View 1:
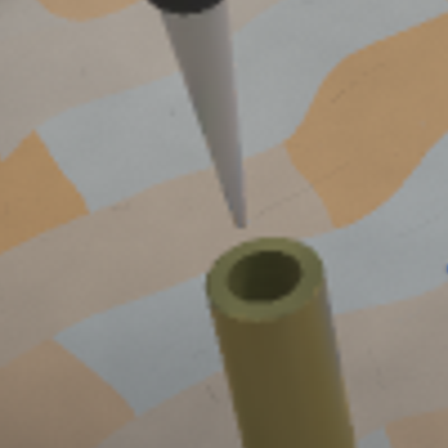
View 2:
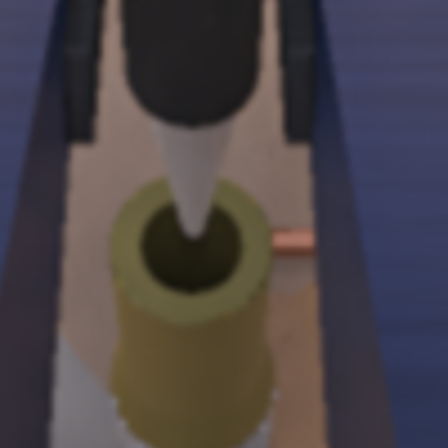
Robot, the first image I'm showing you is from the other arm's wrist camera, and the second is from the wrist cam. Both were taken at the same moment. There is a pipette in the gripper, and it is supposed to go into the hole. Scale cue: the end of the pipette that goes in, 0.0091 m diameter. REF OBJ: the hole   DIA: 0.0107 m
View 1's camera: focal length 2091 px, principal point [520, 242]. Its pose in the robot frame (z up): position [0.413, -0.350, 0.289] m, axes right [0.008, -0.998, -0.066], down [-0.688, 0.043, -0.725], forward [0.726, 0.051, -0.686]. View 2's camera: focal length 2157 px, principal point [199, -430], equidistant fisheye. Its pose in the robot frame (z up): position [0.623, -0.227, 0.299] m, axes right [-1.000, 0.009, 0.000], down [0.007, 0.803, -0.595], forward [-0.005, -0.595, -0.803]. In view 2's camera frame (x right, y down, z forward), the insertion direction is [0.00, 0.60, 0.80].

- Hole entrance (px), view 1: [264, 276]
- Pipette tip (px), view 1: [241, 224]
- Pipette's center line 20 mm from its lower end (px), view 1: [217, 112]
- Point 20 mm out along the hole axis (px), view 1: [241, 170]
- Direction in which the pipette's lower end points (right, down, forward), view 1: [0.07, 0.72, 0.69]
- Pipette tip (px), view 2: [193, 227]
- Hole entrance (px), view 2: [191, 246]
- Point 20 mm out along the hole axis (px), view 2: [190, 179]
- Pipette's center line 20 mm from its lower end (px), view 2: [193, 155]
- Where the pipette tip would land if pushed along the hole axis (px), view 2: [193, 260]
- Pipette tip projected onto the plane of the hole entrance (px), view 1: [252, 278]
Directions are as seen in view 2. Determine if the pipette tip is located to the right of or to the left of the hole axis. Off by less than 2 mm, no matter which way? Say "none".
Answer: none
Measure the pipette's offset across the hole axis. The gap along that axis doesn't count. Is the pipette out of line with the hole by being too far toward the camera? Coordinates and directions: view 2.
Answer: Yes
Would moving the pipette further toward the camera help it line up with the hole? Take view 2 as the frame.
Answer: No
